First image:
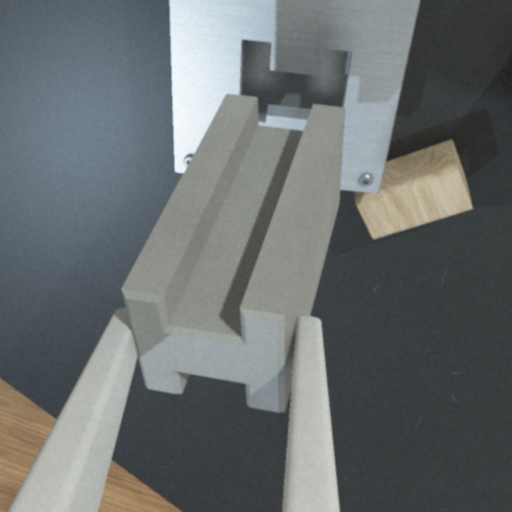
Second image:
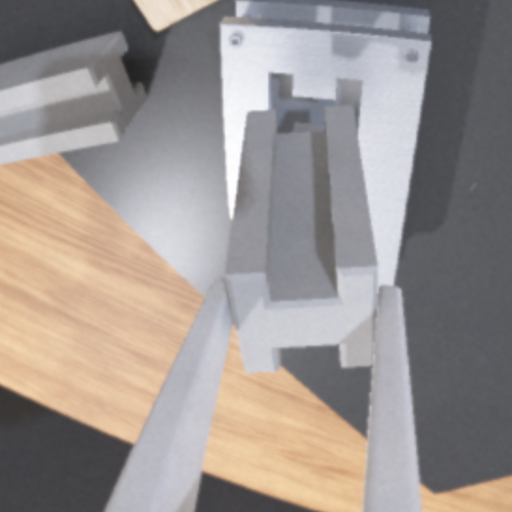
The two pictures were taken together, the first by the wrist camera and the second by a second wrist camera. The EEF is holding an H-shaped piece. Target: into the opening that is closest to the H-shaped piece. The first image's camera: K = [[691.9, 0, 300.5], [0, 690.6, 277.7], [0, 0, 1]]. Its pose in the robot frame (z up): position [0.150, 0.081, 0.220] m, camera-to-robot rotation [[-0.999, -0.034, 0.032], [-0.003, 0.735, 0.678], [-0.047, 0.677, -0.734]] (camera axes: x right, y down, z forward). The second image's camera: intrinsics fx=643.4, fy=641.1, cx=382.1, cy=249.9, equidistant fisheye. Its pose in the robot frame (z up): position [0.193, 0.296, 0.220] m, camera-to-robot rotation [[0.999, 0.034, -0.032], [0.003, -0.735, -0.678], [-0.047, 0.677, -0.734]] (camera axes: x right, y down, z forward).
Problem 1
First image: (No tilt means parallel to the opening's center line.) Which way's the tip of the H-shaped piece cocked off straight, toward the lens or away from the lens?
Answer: Toward
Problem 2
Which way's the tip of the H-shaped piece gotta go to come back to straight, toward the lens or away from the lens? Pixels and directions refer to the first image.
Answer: Away
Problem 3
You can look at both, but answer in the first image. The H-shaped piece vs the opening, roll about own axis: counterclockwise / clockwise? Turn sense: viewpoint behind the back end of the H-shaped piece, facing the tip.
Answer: counterclockwise
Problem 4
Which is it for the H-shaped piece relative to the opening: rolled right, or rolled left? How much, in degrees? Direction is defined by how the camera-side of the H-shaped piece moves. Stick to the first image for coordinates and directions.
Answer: 4.4° left
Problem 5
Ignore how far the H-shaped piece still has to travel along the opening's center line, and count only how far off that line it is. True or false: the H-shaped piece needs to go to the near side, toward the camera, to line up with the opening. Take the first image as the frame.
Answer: True
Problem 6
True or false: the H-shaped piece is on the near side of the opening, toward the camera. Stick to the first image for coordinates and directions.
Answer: False
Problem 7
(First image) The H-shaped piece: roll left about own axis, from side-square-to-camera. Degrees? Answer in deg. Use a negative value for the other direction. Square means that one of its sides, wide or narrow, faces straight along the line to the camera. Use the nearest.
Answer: 17.2
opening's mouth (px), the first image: (292, 95)
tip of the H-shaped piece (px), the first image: (286, 148)
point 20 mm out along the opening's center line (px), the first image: (288, 130)
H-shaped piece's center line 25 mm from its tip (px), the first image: (265, 204)
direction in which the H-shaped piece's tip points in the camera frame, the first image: [0.20, -0.70, 0.69]
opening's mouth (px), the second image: (313, 116)
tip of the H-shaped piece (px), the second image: (302, 151)
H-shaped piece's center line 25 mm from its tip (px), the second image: (303, 196)
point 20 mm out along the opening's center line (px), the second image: (305, 148)
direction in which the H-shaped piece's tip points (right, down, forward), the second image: [-0.11, -0.64, 0.76]
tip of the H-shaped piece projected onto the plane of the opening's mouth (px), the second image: (313, 110)
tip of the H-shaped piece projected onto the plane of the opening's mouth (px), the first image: (291, 103)
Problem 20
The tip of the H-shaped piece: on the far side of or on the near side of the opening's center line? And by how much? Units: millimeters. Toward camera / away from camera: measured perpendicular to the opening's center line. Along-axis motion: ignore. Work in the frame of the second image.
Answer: 3 mm to the near side
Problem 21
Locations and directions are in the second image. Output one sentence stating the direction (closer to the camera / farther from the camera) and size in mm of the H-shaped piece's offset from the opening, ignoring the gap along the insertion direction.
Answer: The H-shaped piece is 3 mm closer to the camera.
